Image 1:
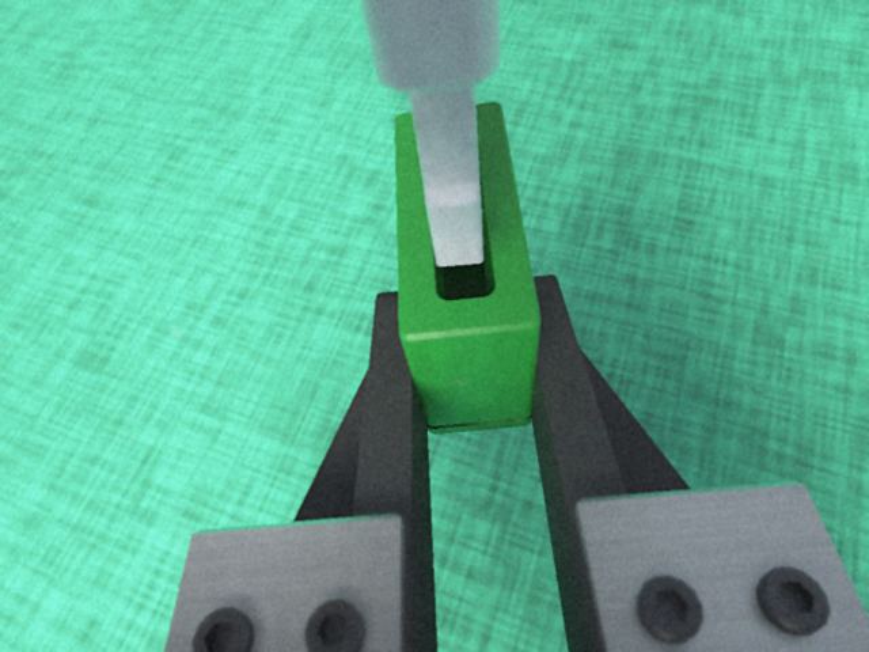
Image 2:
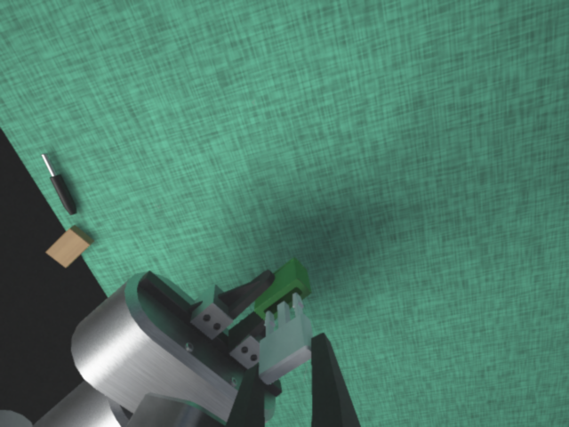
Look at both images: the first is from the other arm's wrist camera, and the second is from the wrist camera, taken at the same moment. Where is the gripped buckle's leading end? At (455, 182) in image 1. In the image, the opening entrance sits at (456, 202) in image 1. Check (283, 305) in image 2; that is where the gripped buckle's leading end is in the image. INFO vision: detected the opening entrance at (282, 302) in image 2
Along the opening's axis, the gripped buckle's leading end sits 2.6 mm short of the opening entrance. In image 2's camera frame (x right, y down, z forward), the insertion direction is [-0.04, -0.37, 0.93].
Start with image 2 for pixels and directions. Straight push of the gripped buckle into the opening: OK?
Yes. It's lined up and straight, so guide it straight in.
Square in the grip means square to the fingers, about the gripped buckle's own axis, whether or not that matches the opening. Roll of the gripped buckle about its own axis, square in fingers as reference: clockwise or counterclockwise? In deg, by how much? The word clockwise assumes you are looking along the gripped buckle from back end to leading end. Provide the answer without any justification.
7° counterclockwise
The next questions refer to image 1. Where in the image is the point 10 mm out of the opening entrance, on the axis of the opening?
(448, 122)
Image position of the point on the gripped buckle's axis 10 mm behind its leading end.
(446, 95)
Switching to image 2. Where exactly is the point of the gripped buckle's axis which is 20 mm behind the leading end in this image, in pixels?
(284, 331)
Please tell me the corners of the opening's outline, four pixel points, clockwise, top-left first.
(262, 311), (296, 286), (303, 292), (269, 317)
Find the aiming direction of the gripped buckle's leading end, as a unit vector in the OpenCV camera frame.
[-0.04, -0.37, 0.93]
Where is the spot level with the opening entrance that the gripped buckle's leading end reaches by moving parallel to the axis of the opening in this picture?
(283, 302)
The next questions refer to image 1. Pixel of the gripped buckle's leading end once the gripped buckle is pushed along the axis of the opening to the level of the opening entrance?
(457, 201)
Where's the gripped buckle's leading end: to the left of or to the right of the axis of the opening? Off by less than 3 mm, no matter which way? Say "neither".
neither
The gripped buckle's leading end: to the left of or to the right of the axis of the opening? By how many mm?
0 mm
